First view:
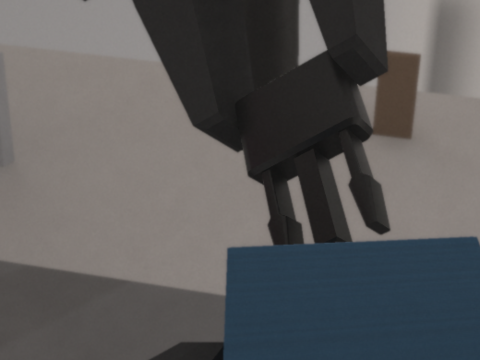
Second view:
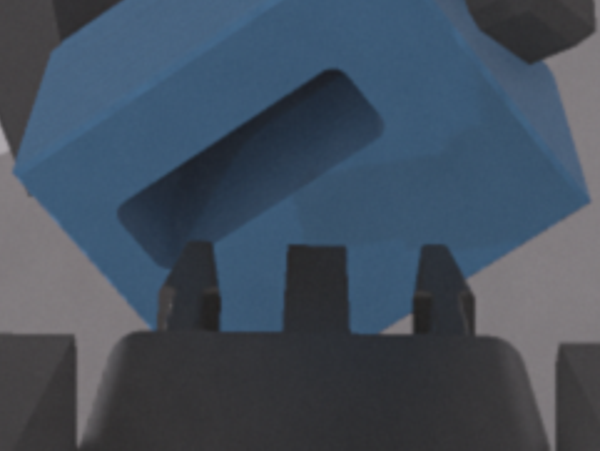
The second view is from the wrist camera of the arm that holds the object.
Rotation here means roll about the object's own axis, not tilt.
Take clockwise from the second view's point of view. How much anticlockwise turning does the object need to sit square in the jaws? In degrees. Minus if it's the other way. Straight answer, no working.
0
